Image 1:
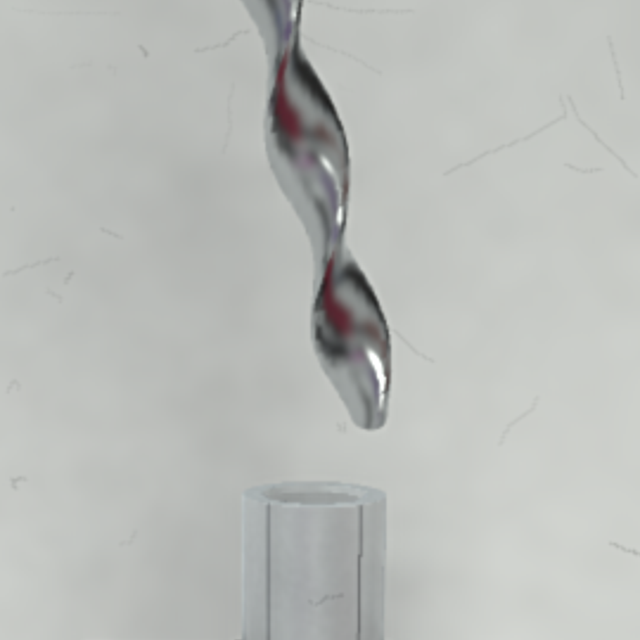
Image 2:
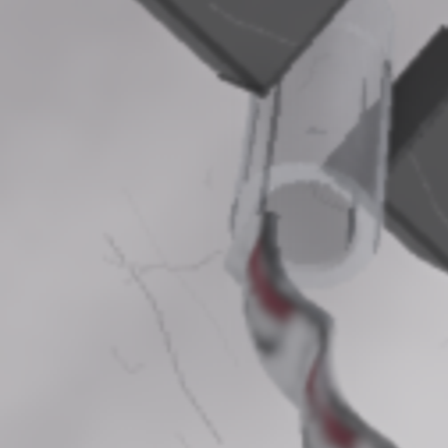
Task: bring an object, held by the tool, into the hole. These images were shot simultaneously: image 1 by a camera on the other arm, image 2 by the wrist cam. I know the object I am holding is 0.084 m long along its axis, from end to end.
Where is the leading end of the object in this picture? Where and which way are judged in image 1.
(368, 417)

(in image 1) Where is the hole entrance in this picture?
(314, 494)

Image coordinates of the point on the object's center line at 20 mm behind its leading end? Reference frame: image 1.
(313, 179)

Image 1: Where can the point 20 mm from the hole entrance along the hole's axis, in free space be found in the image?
(317, 245)

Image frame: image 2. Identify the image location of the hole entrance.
(305, 227)

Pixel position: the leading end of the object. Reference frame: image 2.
(251, 242)

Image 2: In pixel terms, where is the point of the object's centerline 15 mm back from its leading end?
(304, 356)

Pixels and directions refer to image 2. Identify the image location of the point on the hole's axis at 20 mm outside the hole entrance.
(286, 380)

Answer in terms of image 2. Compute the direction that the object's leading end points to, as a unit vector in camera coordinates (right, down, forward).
[-0.33, -0.60, 0.73]

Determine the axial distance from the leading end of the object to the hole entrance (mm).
6.2

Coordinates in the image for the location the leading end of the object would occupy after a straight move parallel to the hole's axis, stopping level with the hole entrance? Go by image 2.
(257, 198)

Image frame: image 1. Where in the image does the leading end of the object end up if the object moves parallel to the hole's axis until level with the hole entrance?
(367, 492)

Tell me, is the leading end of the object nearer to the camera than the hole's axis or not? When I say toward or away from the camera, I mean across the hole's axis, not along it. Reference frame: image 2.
yes

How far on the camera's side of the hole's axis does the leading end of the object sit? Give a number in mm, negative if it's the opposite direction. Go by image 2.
2.0

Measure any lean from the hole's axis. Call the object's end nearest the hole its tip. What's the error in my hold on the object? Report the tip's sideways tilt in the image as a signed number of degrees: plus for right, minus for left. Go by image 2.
-19°

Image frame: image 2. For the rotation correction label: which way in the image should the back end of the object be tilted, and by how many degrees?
Left, 19°

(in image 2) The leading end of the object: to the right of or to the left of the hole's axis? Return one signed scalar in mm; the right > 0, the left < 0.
-3.9

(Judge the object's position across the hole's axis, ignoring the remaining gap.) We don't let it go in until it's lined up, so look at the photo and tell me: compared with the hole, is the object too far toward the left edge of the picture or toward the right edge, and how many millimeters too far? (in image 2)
Toward the left edge, 3.9 mm

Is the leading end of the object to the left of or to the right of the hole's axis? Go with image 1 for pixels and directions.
right

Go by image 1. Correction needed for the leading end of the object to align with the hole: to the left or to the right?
left
